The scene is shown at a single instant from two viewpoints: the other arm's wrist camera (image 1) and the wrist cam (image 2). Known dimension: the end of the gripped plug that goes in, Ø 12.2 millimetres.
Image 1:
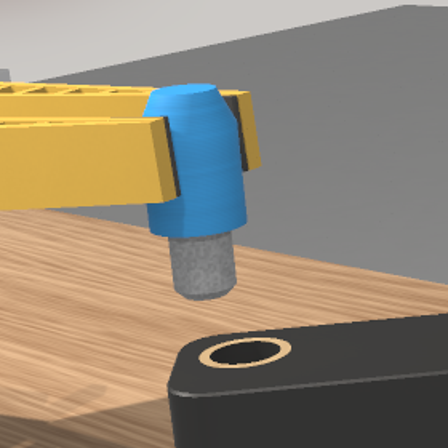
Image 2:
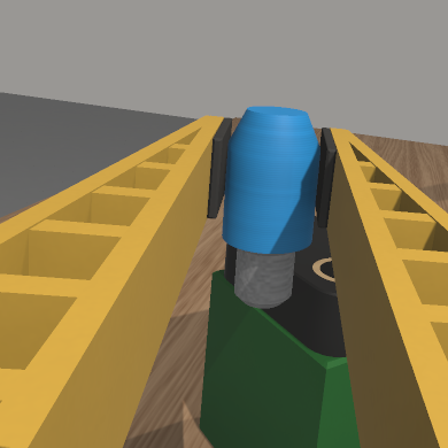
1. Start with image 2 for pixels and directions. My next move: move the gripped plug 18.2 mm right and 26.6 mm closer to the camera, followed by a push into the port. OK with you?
No. That move goes the wrong way. Move the gripped plug 18.2 mm right and 26.6 mm farther from the camera. Then guide it straight in.
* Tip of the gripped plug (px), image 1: (206, 294)
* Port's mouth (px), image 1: (245, 352)
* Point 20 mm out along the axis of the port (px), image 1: (232, 246)
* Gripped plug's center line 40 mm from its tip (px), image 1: (183, 93)
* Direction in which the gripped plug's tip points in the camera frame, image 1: [0.06, 0.97, 0.25]
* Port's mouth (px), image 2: (344, 270)
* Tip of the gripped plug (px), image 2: (262, 299)
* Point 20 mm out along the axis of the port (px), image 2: (353, 196)
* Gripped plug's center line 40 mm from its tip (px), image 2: (277, 114)
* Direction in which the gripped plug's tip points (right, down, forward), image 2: [-0.10, 0.98, 0.18]
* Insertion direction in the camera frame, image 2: [-0.11, 0.98, 0.17]
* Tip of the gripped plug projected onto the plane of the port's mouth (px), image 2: (261, 310)
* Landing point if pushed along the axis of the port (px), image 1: (208, 307)
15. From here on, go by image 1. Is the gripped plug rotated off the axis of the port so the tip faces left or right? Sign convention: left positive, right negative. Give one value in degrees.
+1
